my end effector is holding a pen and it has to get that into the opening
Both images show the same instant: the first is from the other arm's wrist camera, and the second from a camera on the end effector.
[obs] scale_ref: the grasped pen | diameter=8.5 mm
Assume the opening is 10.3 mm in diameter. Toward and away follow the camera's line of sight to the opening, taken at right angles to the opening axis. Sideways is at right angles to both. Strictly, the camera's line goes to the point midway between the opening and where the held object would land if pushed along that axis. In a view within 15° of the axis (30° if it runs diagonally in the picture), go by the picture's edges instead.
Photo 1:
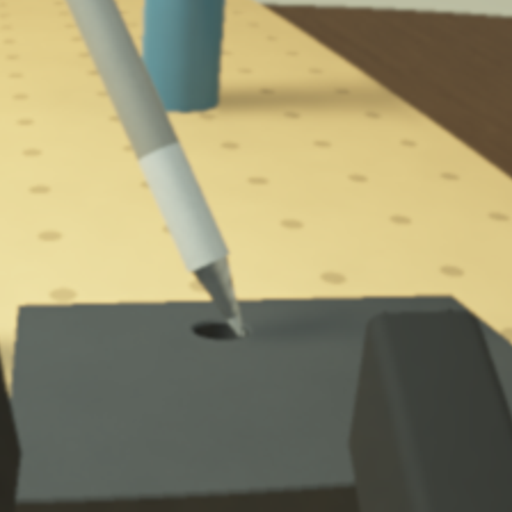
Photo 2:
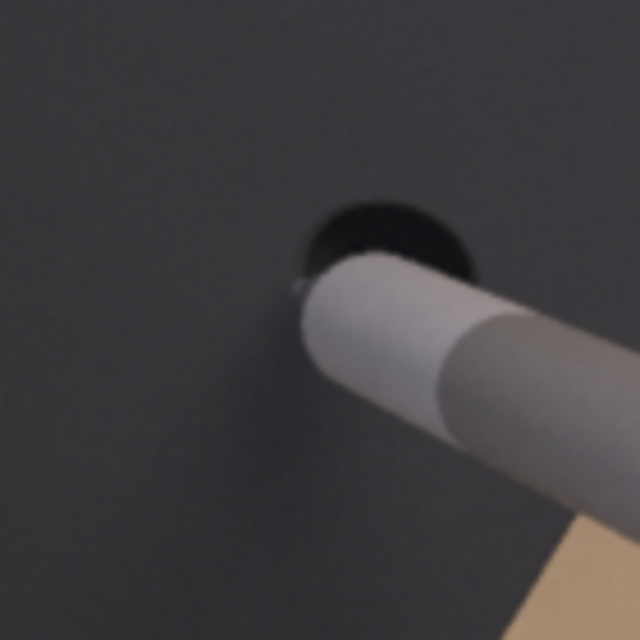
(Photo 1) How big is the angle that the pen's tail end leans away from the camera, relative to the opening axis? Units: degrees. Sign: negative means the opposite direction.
14
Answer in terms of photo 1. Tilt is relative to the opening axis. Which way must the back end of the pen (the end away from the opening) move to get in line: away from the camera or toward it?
Toward it
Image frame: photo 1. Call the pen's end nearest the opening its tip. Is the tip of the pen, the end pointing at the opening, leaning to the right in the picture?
Yes
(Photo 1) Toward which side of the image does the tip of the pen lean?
Right
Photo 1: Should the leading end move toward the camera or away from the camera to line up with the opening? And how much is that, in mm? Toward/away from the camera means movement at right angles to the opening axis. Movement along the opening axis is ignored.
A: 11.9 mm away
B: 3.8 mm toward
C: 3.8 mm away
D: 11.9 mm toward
C
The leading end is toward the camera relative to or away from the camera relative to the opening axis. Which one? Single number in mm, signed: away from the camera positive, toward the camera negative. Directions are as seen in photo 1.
-3.8
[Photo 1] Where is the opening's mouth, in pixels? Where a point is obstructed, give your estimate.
[221, 329]
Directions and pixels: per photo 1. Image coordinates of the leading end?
[241, 335]
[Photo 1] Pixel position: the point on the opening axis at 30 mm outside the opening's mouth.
[226, 170]
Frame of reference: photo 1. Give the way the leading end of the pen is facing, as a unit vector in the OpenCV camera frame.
[0.41, 0.91, 0.05]
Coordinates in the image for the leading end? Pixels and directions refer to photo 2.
[300, 287]
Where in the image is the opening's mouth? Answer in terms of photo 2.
[387, 281]
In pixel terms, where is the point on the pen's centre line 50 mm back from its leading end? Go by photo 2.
[619, 437]
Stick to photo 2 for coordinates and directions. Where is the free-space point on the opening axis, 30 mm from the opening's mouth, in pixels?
[309, 481]
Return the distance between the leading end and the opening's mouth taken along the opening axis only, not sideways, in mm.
0.4 mm
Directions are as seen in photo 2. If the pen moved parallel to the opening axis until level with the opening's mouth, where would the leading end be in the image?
[301, 285]
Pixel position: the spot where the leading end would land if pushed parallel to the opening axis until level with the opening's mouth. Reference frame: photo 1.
[241, 337]
